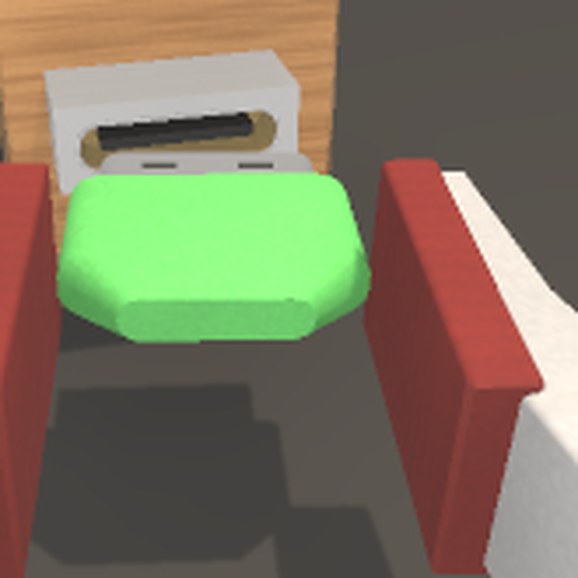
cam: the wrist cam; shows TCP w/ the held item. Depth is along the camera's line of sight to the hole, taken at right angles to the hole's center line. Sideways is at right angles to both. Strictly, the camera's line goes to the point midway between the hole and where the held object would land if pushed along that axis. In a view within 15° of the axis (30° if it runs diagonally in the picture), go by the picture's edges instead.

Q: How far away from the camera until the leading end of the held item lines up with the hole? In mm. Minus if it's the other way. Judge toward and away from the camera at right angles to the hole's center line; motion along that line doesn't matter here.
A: 0

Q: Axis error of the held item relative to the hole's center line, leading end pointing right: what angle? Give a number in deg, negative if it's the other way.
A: 10

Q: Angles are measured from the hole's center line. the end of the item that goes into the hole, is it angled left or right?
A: right

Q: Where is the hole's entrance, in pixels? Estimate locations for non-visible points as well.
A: (179, 139)

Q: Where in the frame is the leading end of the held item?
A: (206, 172)

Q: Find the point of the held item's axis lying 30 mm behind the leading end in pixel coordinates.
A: (216, 317)

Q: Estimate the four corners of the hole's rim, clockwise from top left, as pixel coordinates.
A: (78, 128), (276, 108), (275, 150), (82, 171)

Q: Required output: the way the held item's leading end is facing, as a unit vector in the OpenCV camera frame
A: [-0.03, -0.54, 0.84]

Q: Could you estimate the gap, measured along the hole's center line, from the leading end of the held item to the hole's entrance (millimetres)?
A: 11 mm

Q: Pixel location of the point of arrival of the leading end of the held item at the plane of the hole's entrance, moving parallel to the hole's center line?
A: (187, 133)

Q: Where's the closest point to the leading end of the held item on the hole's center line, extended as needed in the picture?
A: (197, 178)

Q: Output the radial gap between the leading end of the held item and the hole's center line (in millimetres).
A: 1 mm
